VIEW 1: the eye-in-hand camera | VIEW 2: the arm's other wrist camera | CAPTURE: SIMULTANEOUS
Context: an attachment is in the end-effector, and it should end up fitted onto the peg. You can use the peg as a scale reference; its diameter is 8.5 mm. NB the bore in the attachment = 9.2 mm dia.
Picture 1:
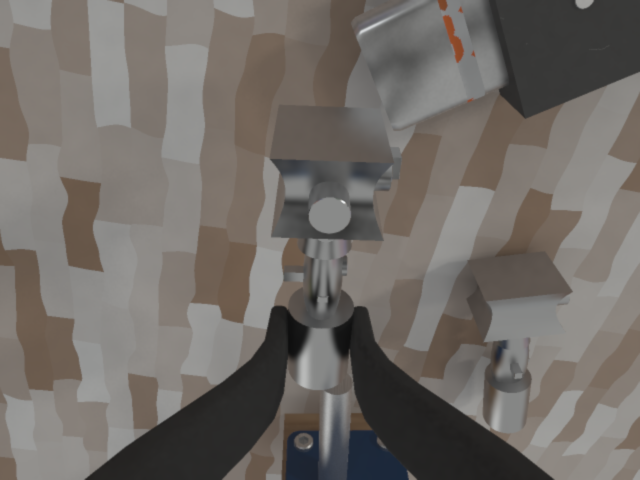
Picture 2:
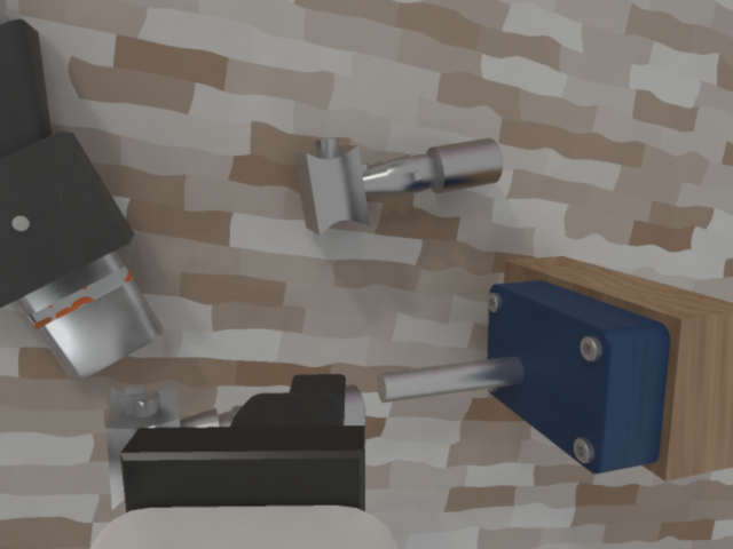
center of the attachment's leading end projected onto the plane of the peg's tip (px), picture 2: [383, 407]
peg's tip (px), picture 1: [336, 382]
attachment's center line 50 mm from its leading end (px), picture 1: [327, 192]
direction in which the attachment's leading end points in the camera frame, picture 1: [-0.04, 0.82, 0.57]
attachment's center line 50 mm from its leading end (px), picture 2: [167, 437]
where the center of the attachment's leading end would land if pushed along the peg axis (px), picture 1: [317, 388]
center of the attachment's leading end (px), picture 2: [356, 410]
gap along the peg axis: 7.9 mm

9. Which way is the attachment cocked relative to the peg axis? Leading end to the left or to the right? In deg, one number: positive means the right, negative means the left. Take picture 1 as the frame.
-1.7

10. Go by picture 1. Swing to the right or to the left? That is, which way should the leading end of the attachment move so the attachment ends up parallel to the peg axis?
right
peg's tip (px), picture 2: [381, 387]
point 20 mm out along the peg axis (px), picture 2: [312, 396]
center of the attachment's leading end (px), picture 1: [317, 366]

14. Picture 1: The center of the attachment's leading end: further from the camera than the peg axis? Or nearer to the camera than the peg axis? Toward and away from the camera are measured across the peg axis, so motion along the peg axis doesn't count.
nearer

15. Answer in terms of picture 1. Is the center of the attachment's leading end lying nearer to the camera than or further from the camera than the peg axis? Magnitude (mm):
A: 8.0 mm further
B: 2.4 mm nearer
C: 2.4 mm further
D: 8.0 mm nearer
B

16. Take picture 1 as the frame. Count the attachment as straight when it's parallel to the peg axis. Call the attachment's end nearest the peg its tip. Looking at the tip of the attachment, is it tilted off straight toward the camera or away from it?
Away

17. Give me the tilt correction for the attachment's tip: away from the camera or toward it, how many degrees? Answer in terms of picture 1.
Toward the camera, 2.9°
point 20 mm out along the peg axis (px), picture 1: [338, 323]

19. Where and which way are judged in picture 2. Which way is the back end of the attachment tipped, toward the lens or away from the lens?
Toward the lens

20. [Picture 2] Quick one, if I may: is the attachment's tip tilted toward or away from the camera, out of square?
Away
